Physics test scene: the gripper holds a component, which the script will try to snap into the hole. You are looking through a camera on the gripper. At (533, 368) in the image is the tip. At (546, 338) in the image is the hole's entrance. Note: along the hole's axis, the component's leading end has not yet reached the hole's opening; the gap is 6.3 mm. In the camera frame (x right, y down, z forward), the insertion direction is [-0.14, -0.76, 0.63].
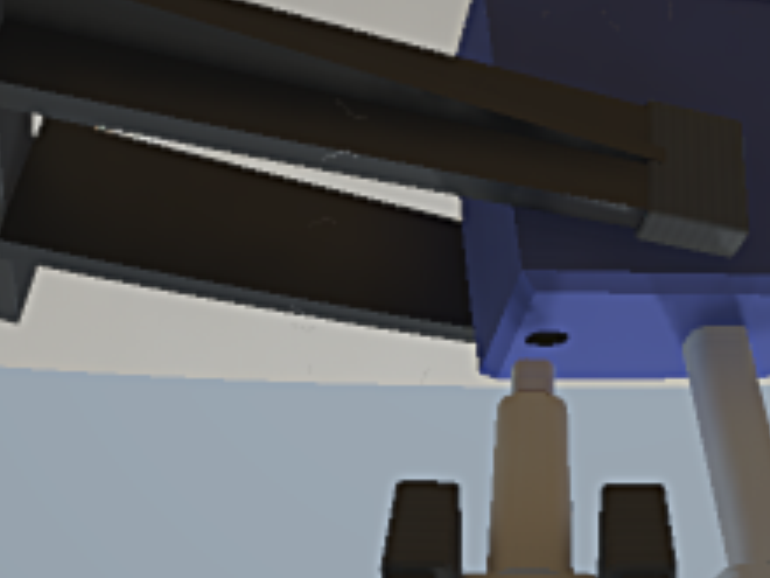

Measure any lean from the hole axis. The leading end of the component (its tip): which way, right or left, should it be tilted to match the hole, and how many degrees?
Left, 4°
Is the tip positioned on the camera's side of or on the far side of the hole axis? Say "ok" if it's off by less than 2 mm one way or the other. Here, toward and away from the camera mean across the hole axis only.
Camera's side
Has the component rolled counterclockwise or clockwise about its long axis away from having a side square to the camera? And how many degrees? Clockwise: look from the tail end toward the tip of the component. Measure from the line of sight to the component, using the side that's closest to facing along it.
Can't tell exactly from this view: probably between 23° clockwise and 16° counterclockwise. A closer look or another angle would help.
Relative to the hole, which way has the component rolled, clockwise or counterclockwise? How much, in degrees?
Unclear from this view: probably between 4° clockwise and 35° counterclockwise. A closer look or another angle would help.
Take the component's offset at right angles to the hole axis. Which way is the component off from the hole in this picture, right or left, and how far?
Left, 3 mm
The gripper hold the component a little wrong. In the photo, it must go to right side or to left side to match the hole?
Right side
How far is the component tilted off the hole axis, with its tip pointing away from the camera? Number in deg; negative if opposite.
34
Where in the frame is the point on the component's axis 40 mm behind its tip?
(530, 523)
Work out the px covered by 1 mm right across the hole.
6.5
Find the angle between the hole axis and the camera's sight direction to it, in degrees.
61°
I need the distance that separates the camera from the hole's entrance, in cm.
19.5 cm
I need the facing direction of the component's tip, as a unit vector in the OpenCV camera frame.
[-0.02, -0.29, 0.96]
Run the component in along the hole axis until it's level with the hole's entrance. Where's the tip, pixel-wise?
(527, 332)
